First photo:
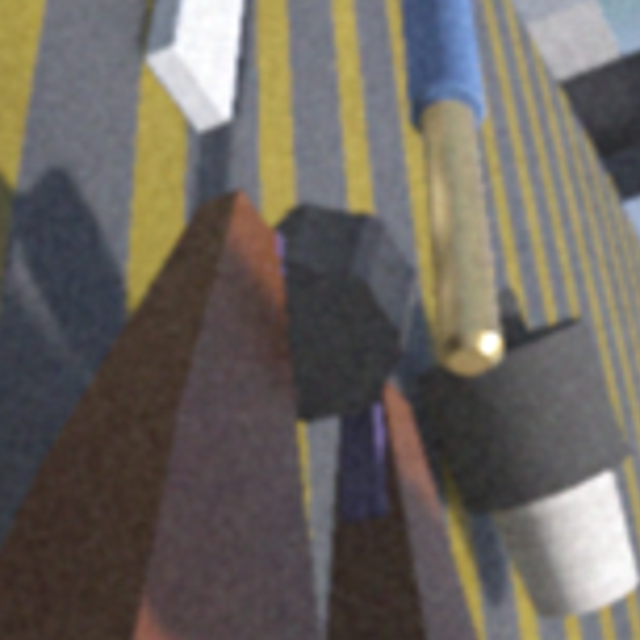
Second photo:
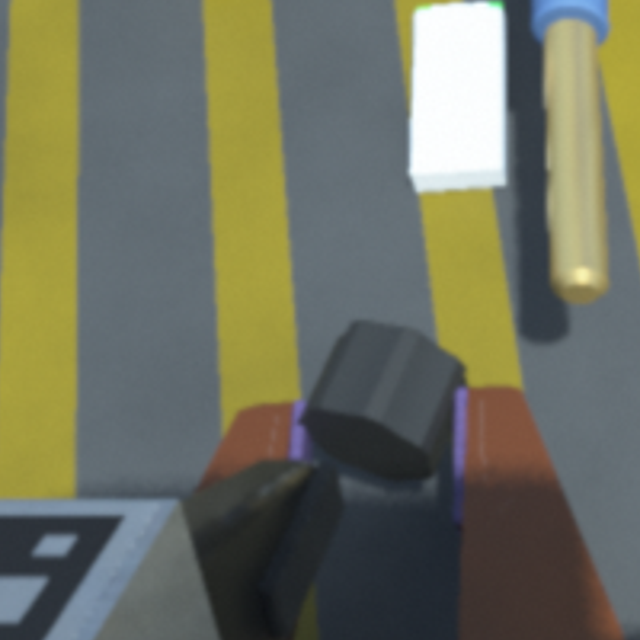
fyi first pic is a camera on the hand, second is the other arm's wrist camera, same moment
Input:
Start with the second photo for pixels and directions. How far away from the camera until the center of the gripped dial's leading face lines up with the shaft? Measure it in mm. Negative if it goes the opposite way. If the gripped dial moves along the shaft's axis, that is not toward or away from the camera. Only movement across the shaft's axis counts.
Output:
-10.7
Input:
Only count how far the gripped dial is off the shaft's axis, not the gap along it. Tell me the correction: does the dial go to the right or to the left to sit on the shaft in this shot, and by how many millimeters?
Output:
To the right, 23.3 millimeters
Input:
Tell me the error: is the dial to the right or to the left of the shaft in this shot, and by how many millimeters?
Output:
To the left, 23.3 millimeters
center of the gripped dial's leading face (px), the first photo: (329, 279)
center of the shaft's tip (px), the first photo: (470, 360)
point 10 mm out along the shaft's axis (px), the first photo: (476, 426)
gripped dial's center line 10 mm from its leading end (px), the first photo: (315, 324)
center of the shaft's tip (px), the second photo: (580, 293)
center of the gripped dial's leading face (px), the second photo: (406, 359)
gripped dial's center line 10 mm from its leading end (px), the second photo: (378, 420)
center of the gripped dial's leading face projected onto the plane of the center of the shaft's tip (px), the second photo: (407, 333)
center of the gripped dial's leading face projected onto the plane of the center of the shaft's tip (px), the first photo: (329, 252)
